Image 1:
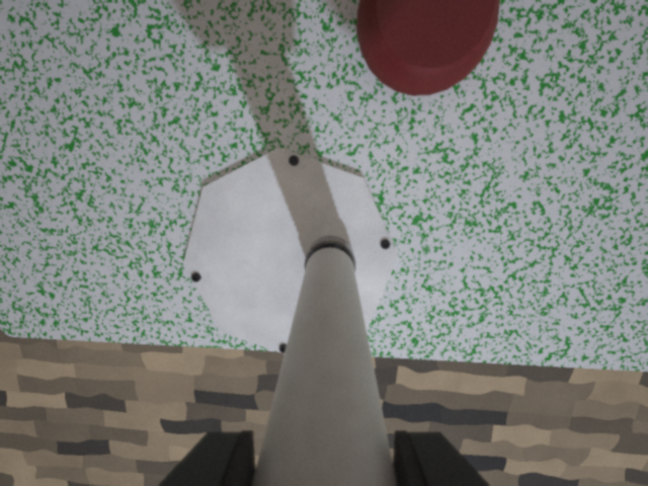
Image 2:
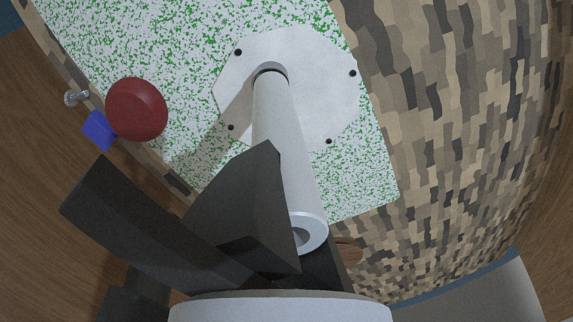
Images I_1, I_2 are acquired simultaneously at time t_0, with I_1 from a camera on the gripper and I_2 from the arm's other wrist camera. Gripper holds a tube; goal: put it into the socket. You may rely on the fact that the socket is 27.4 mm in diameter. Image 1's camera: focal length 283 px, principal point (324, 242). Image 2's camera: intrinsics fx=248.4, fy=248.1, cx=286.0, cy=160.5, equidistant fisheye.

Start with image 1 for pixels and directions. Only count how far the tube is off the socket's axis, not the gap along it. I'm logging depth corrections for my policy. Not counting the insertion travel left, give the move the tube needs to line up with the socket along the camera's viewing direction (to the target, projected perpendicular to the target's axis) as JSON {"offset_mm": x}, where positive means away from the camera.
{"offset_mm": -0.9}
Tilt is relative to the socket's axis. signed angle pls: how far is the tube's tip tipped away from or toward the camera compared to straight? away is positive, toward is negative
-5°
